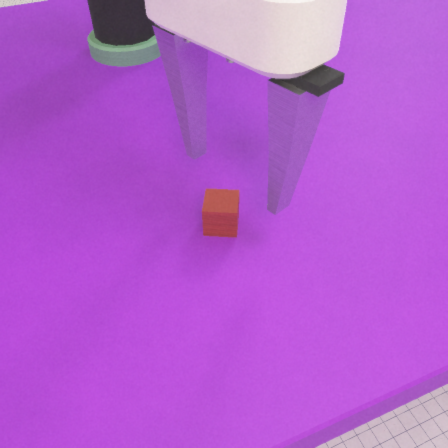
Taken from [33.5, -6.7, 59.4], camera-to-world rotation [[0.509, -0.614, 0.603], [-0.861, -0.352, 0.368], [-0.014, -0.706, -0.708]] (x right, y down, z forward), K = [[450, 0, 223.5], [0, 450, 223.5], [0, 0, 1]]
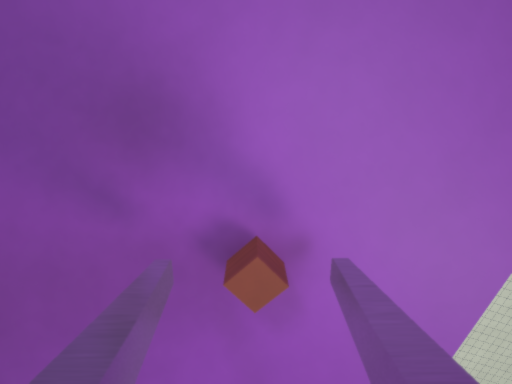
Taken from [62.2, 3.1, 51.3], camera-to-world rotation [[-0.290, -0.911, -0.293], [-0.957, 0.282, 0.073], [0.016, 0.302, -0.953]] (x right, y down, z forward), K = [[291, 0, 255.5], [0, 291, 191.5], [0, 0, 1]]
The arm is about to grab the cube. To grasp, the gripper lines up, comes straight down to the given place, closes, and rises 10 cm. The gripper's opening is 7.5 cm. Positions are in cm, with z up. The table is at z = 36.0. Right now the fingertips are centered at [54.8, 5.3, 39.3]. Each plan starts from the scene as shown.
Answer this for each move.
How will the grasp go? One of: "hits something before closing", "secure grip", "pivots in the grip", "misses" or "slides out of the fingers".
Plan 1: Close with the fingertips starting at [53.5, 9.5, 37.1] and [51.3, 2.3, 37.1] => slides out of the fingers
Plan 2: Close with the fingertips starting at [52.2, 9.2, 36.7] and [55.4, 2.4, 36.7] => secure grip
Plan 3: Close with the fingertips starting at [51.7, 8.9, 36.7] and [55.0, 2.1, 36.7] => secure grip
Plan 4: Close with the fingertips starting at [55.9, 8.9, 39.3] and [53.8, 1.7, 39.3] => misses
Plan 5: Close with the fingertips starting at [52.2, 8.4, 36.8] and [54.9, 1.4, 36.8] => secure grip
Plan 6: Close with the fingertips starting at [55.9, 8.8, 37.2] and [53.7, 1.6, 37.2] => slides out of the fingers
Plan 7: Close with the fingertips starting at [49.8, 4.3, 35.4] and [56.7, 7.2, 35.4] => hits something before closing
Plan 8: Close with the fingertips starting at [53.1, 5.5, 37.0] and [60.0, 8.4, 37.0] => hits something before closing
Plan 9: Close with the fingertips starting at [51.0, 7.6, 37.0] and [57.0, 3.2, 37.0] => secure grip
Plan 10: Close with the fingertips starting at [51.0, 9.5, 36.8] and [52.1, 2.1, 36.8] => slides out of the fingers
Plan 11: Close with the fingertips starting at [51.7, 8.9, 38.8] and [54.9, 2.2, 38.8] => misses
